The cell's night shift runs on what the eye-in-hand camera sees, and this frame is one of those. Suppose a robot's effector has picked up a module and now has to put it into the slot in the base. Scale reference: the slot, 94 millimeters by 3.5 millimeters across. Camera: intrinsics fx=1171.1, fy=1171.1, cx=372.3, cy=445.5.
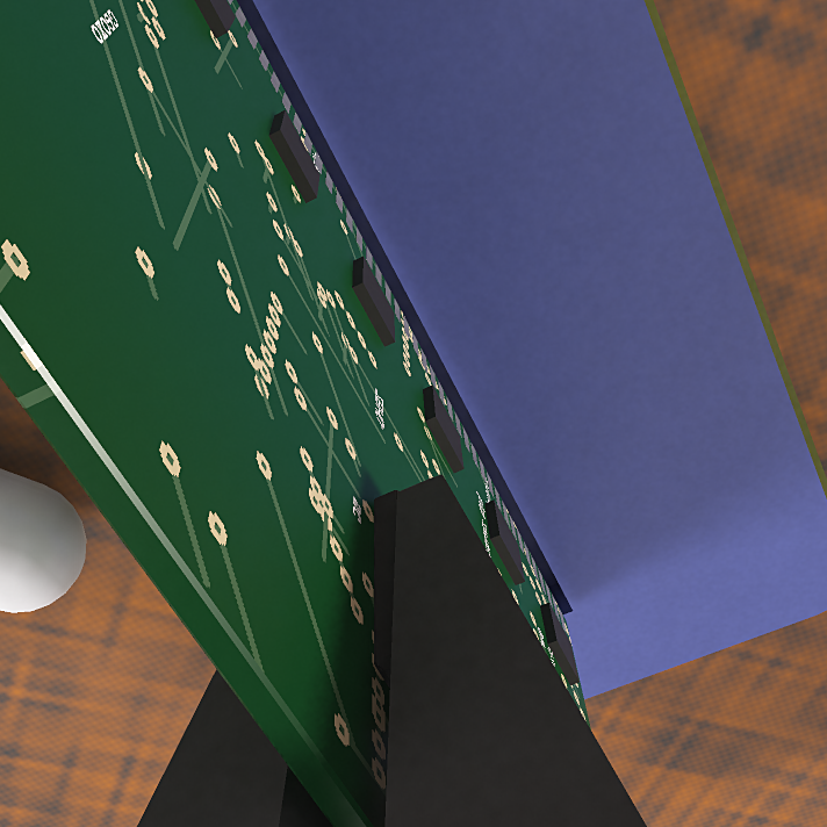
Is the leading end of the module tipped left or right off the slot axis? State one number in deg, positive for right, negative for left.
0
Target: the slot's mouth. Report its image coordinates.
[378, 277]
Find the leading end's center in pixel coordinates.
[379, 287]
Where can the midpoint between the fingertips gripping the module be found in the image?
[376, 526]
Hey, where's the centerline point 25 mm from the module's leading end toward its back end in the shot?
[381, 409]
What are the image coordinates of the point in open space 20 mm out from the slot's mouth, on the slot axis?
[379, 368]
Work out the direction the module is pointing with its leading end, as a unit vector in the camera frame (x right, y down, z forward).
[0.00, -0.50, 0.86]
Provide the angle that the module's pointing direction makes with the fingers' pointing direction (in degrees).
0
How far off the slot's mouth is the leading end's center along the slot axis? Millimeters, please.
2.0 mm
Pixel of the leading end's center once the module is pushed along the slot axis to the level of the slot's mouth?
[379, 279]
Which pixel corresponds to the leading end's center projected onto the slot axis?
[378, 285]
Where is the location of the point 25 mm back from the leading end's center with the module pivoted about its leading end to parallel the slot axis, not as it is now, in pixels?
[381, 409]
